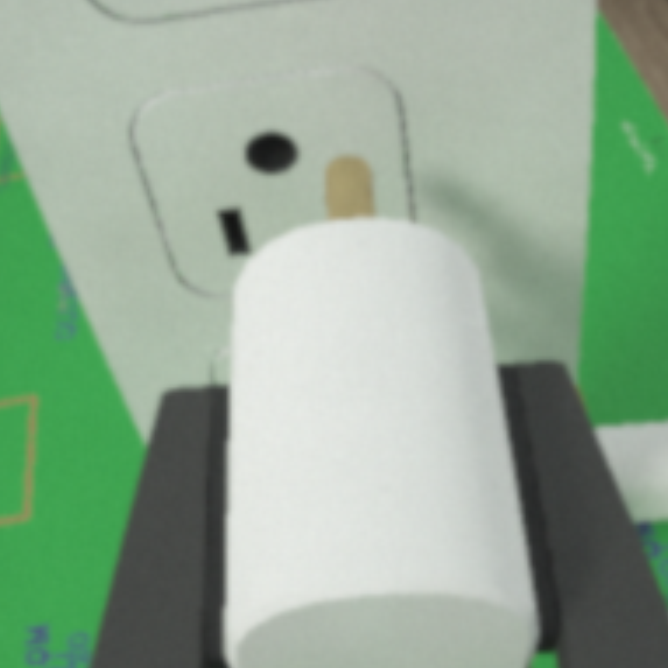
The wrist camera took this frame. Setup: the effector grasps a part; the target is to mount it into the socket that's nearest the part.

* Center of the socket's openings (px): x=280, y=193
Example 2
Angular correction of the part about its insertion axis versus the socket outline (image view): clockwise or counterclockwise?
counterclockwise
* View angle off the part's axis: 42 deg
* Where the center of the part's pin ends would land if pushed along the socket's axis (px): x=347, y=163
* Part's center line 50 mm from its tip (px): x=382, y=650
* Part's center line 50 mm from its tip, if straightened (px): x=382, y=650
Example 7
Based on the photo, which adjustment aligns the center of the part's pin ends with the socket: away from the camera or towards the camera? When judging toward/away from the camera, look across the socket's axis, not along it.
Away
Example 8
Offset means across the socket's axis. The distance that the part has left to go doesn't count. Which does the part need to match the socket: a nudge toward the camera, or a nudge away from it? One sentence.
It needs a nudge away from the camera.
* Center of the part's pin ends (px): x=351, y=212
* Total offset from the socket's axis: 9 mm
